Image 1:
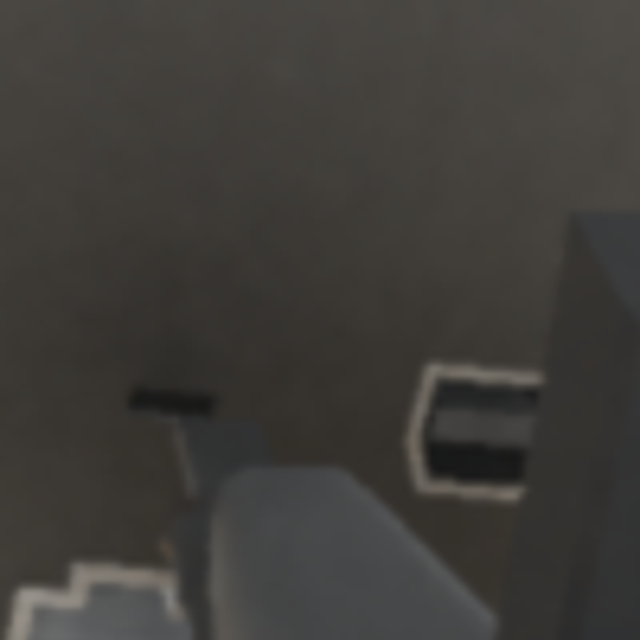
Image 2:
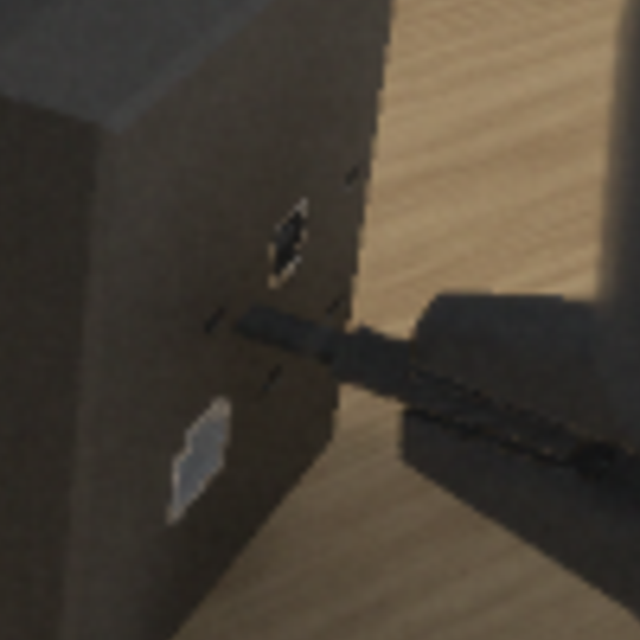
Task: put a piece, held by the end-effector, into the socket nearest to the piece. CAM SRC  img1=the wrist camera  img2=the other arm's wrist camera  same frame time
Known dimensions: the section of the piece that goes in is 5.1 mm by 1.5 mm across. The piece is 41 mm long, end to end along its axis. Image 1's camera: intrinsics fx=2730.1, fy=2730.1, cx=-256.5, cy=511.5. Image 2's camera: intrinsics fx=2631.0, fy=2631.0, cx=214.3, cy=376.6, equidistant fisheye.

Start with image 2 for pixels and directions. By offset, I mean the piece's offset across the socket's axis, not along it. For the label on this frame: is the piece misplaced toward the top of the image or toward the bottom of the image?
Top
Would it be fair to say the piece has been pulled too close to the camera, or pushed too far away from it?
pushed
